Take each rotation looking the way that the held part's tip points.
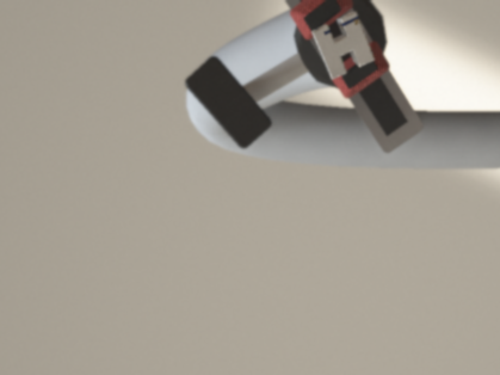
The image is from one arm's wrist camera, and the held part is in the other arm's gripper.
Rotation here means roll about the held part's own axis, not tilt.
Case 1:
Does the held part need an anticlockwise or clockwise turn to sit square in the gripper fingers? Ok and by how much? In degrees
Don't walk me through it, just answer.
clockwise, 11°
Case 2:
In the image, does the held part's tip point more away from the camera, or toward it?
toward
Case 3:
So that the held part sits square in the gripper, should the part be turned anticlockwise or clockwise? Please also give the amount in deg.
clockwise, 11°
